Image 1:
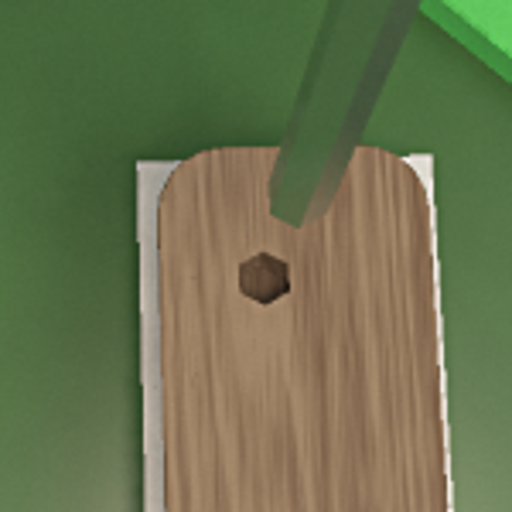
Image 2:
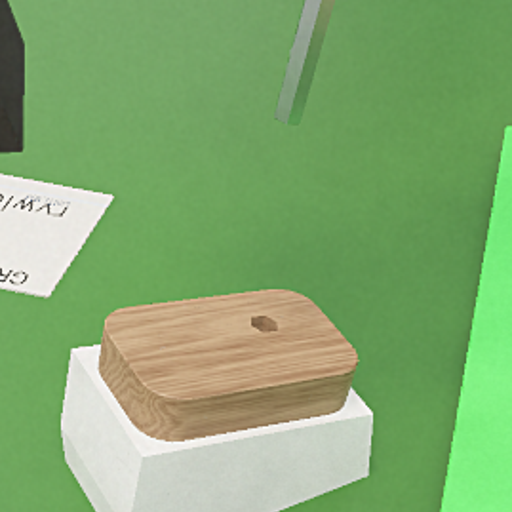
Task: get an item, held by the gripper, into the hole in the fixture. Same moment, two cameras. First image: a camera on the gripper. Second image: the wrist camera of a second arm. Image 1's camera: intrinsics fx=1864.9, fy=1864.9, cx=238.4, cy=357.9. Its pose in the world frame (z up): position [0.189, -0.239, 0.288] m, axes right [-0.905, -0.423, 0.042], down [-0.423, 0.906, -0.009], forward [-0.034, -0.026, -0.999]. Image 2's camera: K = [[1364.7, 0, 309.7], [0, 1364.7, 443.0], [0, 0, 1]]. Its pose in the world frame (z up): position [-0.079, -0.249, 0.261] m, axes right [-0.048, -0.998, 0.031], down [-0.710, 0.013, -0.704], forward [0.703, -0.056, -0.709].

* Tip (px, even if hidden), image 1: (296, 199)
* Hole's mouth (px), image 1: (264, 278)
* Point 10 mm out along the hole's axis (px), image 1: (268, 256)
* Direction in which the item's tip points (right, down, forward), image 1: [-0.09, 0.23, 0.97]
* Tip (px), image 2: (286, 118)
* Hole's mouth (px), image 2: (264, 323)
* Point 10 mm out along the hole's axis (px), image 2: (272, 290)
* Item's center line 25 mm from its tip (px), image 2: (315, 13)
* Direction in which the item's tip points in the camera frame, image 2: [-0.25, 0.72, 0.64]
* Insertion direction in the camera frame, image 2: [-0.22, 0.76, 0.61]
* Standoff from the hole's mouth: 57.2 mm
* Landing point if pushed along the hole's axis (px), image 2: (237, 328)
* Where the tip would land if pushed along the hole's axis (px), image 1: (268, 335)
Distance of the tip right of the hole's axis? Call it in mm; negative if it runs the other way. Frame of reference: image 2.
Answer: -6.2
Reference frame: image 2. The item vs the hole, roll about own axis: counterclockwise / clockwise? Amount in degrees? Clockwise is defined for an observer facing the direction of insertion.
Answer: 0°
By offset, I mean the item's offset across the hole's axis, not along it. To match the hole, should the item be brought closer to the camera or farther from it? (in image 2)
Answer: Farther
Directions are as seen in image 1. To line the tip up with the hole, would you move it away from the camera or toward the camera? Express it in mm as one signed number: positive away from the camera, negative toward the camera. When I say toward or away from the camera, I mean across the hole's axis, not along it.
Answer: 7.6
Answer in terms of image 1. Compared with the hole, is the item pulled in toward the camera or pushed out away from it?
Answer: Pulled in
